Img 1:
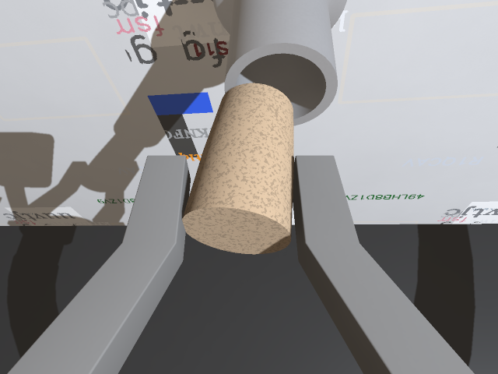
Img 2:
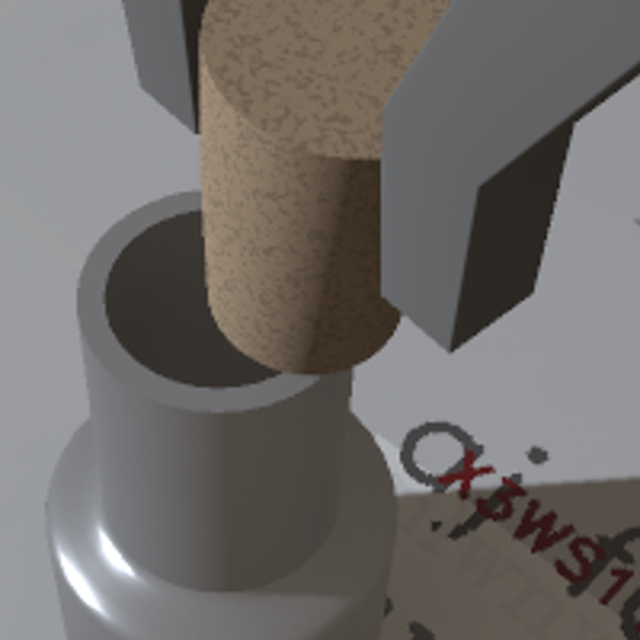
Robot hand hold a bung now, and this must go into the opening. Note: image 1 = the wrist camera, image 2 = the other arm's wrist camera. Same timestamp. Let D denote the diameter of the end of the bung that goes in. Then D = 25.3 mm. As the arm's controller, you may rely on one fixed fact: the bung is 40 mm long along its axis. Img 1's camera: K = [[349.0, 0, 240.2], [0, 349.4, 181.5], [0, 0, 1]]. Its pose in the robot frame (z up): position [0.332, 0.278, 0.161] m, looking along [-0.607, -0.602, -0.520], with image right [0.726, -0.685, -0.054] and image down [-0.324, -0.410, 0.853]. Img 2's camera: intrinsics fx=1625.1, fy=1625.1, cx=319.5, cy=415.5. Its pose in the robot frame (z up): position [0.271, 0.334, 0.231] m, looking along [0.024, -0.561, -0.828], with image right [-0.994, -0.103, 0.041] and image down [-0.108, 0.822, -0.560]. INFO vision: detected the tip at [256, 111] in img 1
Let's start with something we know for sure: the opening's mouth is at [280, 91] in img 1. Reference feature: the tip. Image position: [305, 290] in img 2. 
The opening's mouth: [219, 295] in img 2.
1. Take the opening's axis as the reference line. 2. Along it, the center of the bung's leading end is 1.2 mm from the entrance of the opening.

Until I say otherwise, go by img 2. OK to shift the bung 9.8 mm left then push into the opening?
Not yet. Tilt the bung's tail end 4° left and 4° away from the camera, pivoting on its tip. Then make that move, and guide it straight in.
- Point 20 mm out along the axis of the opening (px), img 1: [280, 147]
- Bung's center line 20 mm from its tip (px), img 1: [247, 165]
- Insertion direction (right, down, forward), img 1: [0.05, -0.85, 0.52]
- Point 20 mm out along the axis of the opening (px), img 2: [217, 173]
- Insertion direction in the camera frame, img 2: [-0.04, 0.56, 0.83]
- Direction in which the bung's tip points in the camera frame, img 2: [-0.10, 0.50, 0.86]
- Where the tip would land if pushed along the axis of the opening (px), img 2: [305, 297]
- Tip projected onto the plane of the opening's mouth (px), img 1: [256, 108]
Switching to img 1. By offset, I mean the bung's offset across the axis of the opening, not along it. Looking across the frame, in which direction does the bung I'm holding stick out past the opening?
To the left.
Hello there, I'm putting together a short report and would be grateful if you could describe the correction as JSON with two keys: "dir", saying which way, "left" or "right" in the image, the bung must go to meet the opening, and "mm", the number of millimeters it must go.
{"dir": "right", "mm": 6.8}
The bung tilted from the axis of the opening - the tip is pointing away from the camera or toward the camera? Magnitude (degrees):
0°
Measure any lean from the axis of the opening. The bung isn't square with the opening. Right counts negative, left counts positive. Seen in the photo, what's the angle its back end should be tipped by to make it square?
-5°
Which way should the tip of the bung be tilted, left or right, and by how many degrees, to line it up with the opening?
Left, 5 degrees
